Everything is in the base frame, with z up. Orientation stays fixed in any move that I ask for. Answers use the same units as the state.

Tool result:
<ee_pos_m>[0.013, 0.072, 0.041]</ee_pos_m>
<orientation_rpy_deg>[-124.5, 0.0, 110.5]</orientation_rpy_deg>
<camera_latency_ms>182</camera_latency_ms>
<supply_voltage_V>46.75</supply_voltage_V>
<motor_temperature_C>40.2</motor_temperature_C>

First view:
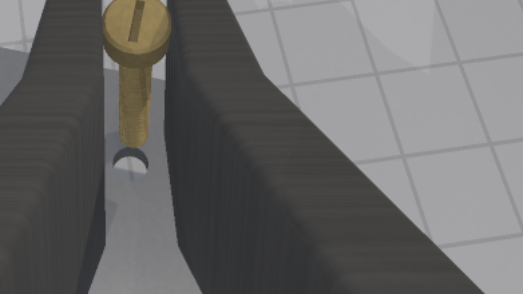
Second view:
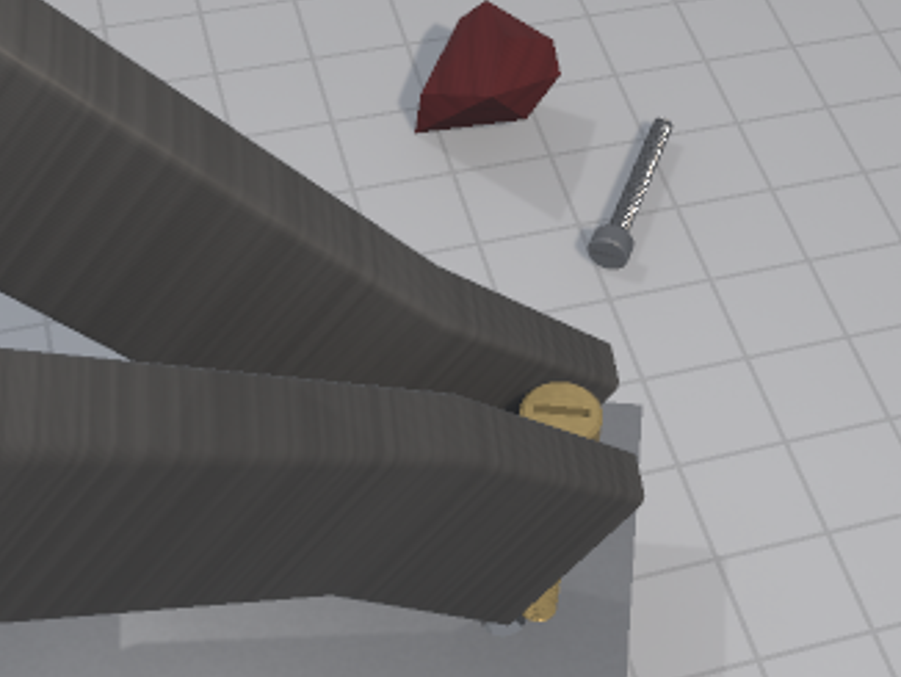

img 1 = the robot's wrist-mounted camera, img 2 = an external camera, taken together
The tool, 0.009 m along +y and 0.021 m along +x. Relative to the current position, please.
[0.021, 0.009, 0.000]
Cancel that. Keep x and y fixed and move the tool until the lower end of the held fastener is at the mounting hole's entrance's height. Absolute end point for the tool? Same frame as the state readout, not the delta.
[0.013, 0.072, 0.039]
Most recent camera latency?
182 ms
